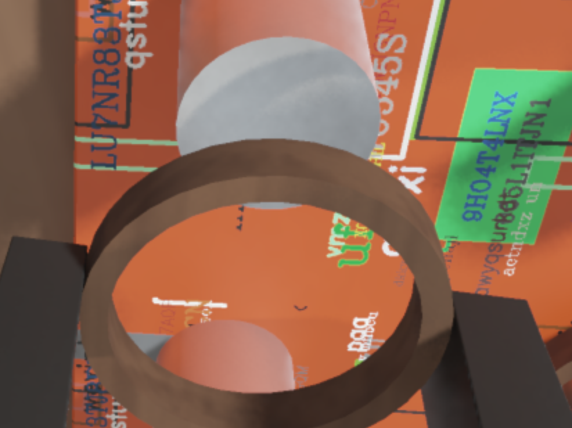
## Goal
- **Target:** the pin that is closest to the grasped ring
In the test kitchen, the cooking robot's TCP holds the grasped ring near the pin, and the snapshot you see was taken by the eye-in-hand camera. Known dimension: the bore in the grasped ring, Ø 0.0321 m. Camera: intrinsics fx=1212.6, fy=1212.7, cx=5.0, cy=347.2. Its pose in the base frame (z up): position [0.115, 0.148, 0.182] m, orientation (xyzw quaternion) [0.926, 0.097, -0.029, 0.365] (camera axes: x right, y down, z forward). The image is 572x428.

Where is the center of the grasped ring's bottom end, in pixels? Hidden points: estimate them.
[259, 287]
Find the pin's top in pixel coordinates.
[276, 127]
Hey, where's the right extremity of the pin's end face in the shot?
[380, 117]
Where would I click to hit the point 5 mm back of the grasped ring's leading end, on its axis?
[260, 317]
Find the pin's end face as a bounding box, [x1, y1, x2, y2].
[176, 37, 380, 209]
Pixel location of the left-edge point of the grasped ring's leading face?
[86, 298]
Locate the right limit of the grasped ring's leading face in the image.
[443, 274]
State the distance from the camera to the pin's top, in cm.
14.0 cm
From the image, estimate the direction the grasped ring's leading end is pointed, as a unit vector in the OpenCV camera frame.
[0.12, -0.67, 0.73]
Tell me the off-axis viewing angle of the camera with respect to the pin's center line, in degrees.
32.2°
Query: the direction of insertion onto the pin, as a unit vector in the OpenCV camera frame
[0.12, -0.67, 0.73]
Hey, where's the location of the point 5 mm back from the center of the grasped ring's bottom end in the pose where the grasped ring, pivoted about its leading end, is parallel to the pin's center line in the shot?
[260, 317]
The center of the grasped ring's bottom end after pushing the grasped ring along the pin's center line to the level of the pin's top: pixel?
[255, 206]
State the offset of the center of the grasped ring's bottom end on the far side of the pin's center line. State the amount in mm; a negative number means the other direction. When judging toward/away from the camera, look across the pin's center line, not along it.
10.5
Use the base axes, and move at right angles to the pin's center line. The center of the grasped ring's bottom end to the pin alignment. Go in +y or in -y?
+y
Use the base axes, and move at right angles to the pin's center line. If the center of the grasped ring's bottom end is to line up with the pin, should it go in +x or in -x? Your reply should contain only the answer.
-x
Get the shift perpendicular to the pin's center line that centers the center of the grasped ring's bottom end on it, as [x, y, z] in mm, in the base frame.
[-0.9, 10.9, 0.0]
